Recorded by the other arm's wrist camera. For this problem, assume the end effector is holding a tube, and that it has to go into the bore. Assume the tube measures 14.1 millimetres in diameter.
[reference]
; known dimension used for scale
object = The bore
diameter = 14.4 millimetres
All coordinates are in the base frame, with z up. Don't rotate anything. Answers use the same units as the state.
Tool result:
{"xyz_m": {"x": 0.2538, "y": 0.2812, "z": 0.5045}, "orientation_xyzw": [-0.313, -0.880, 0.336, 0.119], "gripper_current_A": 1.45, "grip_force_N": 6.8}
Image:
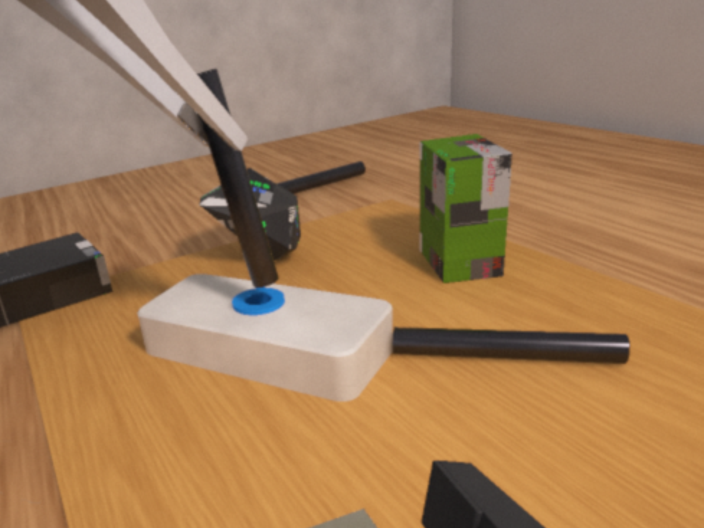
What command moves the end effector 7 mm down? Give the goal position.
{"x": 0.2538, "y": 0.2812, "z": 0.4975}
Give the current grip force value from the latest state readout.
6.8 N
